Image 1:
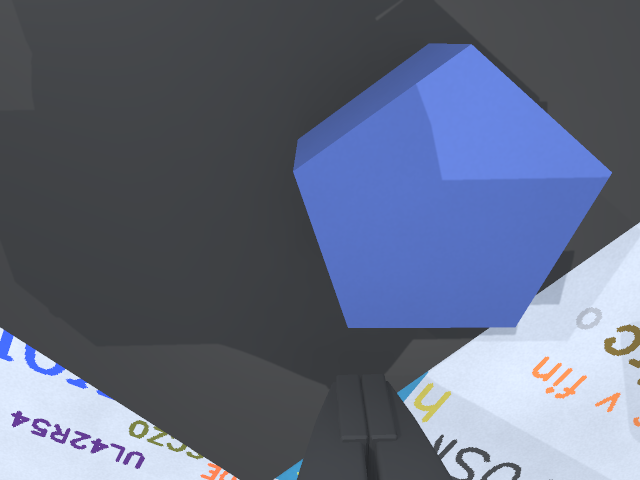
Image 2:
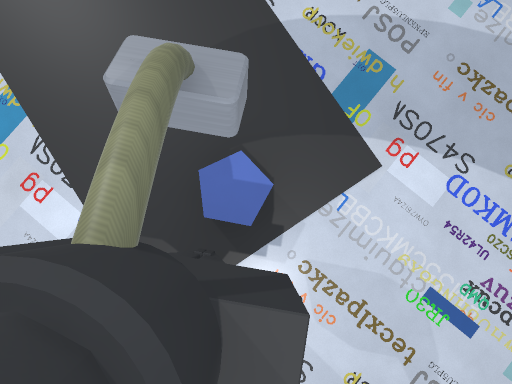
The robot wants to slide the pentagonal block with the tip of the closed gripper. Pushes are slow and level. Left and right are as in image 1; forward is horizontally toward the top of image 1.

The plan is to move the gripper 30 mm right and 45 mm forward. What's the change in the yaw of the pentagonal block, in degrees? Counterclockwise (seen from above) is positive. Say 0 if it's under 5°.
33
